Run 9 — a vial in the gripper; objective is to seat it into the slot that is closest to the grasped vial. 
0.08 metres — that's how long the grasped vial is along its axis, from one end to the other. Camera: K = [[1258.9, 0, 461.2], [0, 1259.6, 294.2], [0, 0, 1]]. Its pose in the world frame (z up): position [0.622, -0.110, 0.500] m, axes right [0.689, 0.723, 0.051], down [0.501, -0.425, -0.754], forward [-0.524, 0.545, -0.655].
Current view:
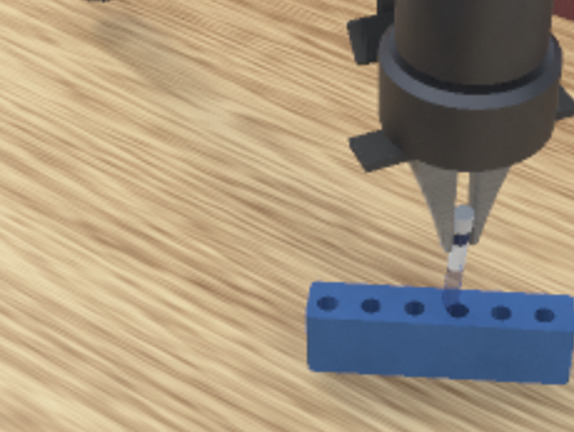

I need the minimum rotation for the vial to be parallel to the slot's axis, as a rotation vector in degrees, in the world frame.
[-5, -10, 0]
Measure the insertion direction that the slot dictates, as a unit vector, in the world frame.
[0.00, 0.00, -1.00]
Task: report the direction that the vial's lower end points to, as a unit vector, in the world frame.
[-0.17, 0.09, -0.98]
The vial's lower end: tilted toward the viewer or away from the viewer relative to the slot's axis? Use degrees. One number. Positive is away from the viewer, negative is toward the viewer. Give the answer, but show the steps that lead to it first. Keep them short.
If it were straight, the vial would be seen about 48° from end-on
It's seen about 38° from end-on
Its tail end leans 48 - 38 = 10° toward the viewer, so its lower end points away from the viewer
So: 10
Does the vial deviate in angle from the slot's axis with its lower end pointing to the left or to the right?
Left
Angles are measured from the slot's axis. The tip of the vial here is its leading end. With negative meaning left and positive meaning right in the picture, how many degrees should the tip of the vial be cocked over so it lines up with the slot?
3°
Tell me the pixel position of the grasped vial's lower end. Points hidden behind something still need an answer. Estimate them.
[449, 310]
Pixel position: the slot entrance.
[457, 310]
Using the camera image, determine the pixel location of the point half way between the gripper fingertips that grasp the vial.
[458, 244]
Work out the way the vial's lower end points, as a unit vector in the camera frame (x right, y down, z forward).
[-0.10, 0.62, 0.78]
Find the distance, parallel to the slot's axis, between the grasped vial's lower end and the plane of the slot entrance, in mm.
0.5 mm
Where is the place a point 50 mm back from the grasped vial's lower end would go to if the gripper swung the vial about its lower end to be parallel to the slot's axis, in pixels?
[453, 239]
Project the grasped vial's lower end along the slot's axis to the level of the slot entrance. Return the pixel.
[449, 311]
